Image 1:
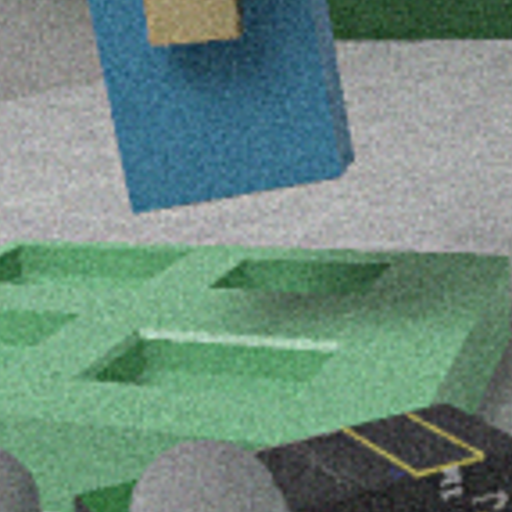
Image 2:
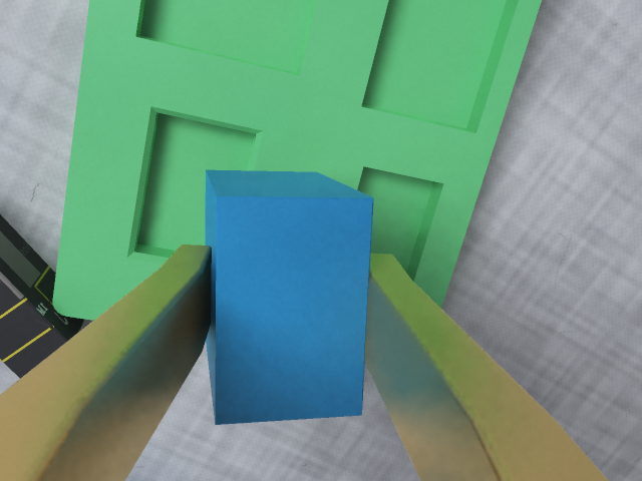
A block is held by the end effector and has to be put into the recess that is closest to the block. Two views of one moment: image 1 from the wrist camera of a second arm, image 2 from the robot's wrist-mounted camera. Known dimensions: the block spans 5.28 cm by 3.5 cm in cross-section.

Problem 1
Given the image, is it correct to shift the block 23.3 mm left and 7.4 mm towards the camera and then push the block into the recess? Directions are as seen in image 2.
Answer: No. Tilt the block's tail end 4° left and 8° away from the camera, pivoting on its leading end. Turn it 10° clockwise, as seen from its tail end. Then make that move, and push it straight in.
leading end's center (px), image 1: (246, 187)
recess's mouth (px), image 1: (209, 360)
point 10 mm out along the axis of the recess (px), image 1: (206, 322)
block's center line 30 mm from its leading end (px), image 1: (223, 71)
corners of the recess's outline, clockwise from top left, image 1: (82, 376), (141, 330), (334, 344), (291, 395)
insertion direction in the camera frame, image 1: [0.10, 0.97, 0.24]
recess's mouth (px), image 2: (193, 195)
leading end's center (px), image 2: (260, 253)
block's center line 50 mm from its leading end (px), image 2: (284, 296)
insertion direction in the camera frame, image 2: [-0.13, -0.33, 0.93]
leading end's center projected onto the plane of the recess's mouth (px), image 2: (256, 216)
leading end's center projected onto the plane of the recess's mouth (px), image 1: (255, 330)
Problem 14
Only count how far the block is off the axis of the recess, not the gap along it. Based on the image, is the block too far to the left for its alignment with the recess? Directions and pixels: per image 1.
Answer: No
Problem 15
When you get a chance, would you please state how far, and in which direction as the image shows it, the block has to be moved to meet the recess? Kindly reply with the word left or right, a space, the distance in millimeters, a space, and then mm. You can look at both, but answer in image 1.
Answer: left 12.2 mm
